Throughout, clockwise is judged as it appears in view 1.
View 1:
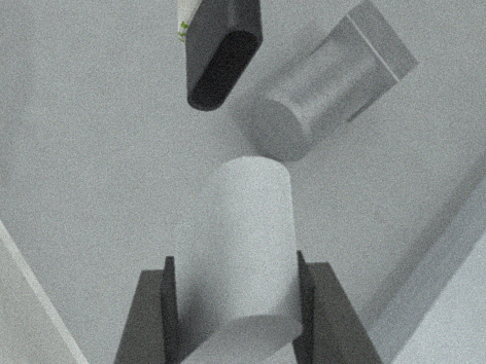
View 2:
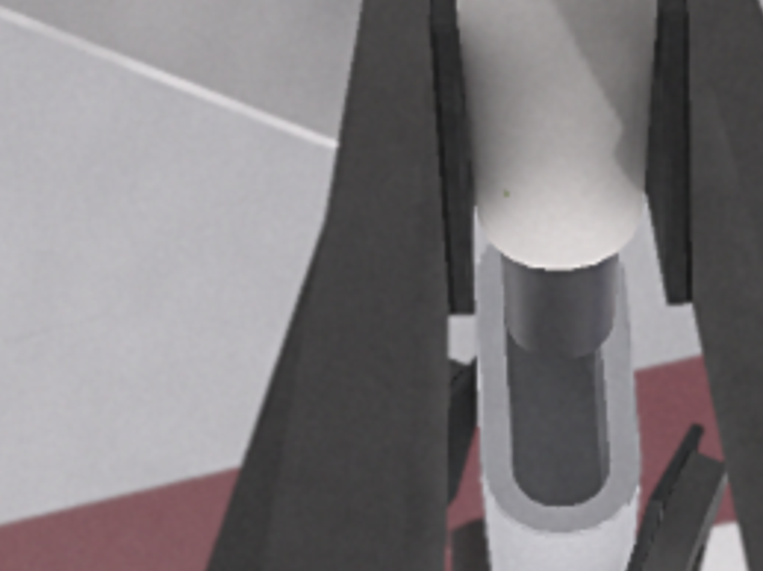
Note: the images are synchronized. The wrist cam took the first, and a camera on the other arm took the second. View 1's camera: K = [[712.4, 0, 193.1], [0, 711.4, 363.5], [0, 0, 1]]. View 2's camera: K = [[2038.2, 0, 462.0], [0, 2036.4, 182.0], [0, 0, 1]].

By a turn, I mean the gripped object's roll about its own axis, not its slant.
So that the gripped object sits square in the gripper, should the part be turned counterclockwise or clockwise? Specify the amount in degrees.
25.3 degrees counterclockwise
